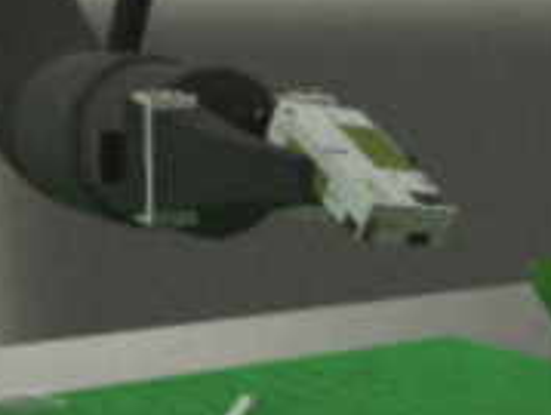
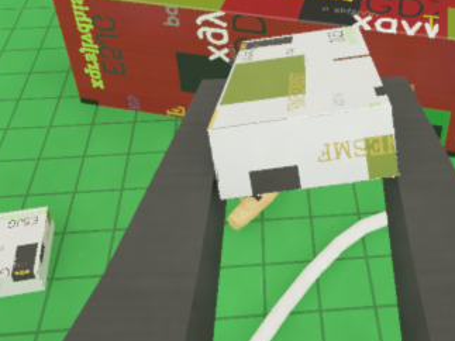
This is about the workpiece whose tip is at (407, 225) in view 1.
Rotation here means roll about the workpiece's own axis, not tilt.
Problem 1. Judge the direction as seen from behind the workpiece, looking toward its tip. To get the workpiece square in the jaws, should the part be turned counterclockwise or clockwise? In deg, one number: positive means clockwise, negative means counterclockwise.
7
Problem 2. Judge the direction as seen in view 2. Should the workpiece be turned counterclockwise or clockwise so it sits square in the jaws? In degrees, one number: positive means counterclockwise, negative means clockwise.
-7
